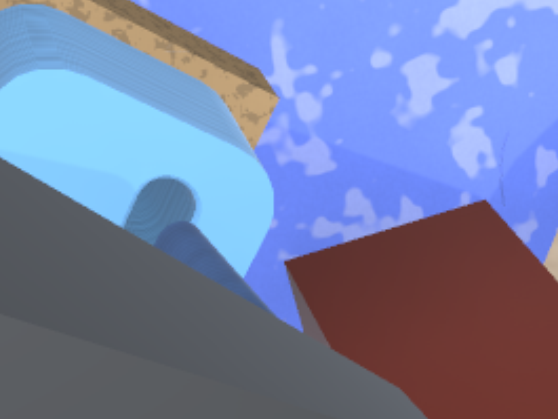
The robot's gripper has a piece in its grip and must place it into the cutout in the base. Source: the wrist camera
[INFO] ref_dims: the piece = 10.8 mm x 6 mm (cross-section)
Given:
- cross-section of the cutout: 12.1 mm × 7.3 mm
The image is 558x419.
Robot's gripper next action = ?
Swing the piece's back end 13° to the left and 13° nearer to the camera, pivoting on its tip. Shift the piece 0.7 mm nearer to the camera. Then slide it straight in.
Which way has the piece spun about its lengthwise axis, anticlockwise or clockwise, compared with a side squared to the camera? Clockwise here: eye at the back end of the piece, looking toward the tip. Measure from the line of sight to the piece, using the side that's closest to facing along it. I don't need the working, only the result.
anticlockwise
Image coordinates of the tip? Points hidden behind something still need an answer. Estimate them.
(170, 260)
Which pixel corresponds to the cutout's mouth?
(159, 224)
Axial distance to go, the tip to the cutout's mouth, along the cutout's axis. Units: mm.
8.3 mm
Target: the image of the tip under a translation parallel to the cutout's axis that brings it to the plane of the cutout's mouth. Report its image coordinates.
(158, 230)
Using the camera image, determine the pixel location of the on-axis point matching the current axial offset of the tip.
(171, 254)
